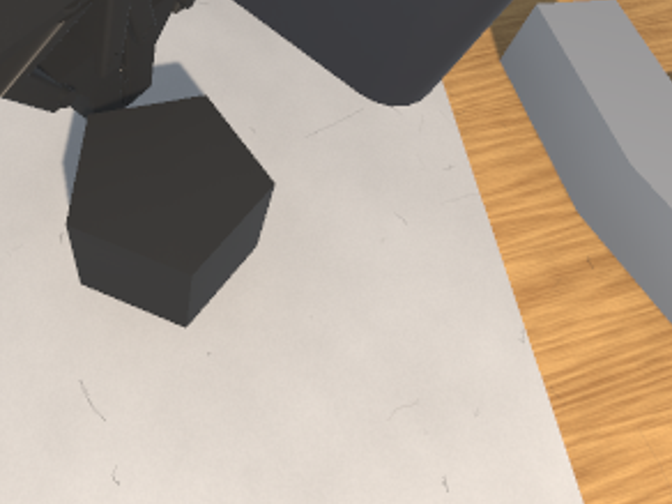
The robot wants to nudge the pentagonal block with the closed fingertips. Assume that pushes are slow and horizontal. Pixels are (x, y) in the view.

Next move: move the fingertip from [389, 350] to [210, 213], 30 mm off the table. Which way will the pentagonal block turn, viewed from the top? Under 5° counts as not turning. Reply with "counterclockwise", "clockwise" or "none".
none
